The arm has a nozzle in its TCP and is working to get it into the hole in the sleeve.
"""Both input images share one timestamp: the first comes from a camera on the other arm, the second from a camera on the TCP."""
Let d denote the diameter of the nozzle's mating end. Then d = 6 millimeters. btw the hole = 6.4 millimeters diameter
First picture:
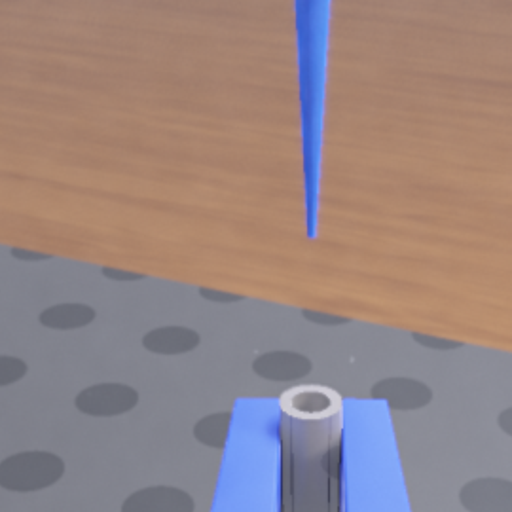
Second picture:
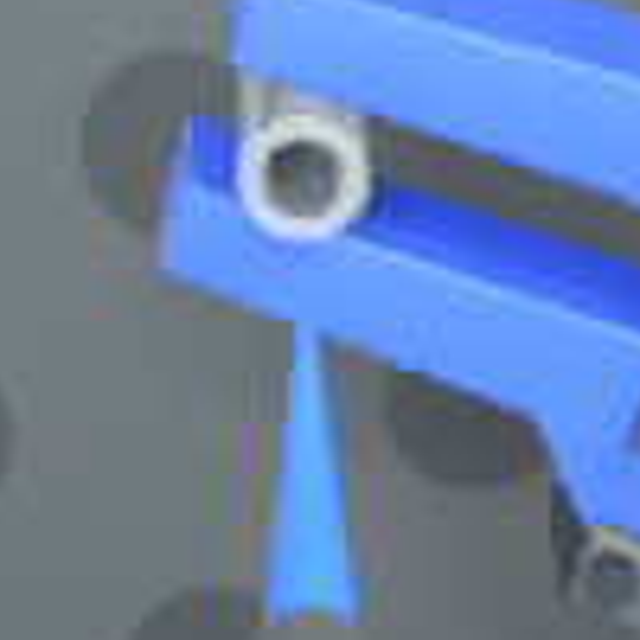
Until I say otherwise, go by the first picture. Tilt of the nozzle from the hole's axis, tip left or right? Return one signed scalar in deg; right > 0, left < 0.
0

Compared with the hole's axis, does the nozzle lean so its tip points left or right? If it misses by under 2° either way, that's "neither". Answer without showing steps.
neither

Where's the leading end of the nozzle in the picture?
(311, 236)

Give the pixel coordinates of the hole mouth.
(310, 401)

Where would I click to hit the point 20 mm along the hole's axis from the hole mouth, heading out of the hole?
(311, 288)

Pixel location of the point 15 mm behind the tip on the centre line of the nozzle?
(311, 134)

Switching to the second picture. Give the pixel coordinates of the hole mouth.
(303, 179)

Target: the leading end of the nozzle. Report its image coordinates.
(305, 329)

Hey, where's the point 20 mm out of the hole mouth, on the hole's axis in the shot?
(304, 281)

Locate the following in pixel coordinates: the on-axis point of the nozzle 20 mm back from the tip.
(307, 451)

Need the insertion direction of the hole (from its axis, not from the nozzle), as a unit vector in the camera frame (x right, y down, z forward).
[-0.01, -0.57, 0.82]

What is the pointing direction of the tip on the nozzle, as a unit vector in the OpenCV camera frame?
[-0.01, -0.57, 0.82]

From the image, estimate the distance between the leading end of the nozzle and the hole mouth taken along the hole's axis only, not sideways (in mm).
28.5 mm

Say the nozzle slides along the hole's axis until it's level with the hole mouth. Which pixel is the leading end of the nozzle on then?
(303, 179)

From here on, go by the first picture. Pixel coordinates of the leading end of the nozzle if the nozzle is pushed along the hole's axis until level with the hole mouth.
(310, 401)
